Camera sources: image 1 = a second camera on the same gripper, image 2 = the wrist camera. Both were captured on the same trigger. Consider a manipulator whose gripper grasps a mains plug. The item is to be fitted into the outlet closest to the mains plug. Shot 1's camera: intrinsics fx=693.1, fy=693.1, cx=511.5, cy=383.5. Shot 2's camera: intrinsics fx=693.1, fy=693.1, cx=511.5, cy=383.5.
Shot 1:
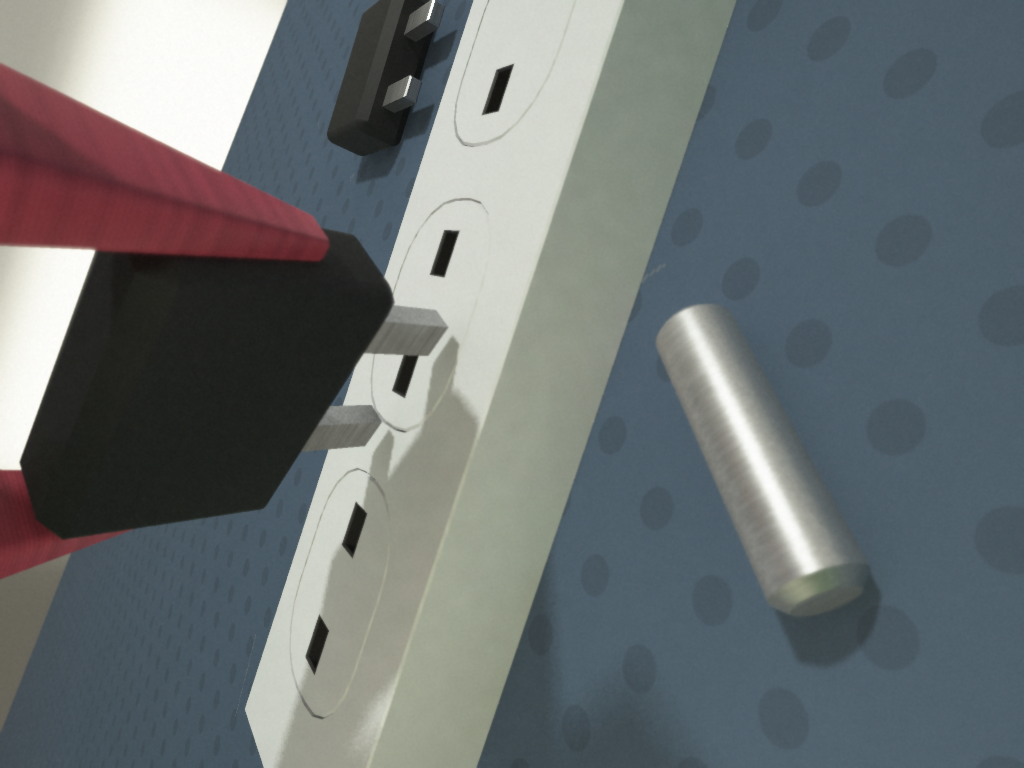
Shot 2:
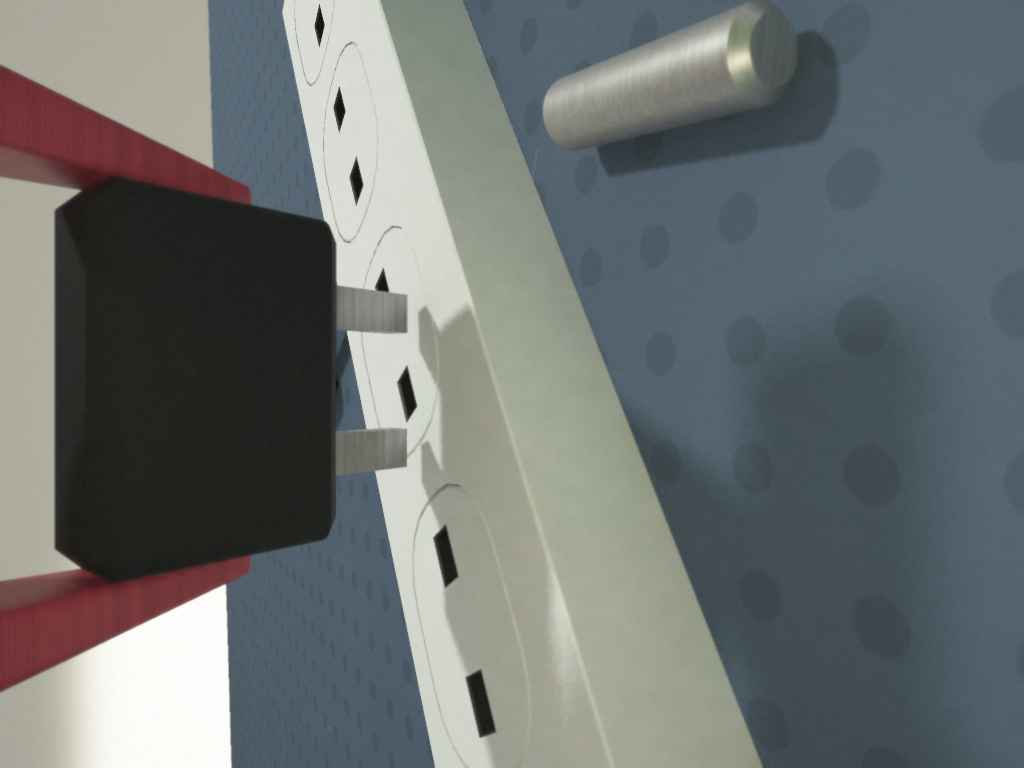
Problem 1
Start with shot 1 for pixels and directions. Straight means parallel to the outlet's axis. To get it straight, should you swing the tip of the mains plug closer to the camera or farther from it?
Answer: closer
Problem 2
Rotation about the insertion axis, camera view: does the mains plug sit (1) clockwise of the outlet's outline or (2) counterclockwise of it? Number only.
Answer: 1
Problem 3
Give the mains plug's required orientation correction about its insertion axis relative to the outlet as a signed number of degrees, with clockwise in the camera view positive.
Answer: -31.6°
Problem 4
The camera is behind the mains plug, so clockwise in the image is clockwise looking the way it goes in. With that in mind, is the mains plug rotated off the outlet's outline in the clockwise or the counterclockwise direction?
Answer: It's rotated off in the clockwise direction.
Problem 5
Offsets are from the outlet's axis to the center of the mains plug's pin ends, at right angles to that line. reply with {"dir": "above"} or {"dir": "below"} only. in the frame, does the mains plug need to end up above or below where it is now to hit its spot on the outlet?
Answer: {"dir": "above"}
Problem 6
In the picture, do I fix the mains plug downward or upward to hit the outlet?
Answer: Fix it upward in the picture.
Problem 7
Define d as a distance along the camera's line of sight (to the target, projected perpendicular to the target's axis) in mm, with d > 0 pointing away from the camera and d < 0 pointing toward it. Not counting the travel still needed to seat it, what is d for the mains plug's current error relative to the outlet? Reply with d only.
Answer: -6.1
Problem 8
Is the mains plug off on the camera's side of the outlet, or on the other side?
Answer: the camera's side
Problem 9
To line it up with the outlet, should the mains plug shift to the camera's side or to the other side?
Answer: the other side
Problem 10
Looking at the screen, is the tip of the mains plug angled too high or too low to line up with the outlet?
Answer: Too high
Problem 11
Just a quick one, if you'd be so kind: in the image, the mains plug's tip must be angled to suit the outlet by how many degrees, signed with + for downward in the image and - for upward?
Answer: +10.4°
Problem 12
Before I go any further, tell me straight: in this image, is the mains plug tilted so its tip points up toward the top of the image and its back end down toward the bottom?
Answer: Yes
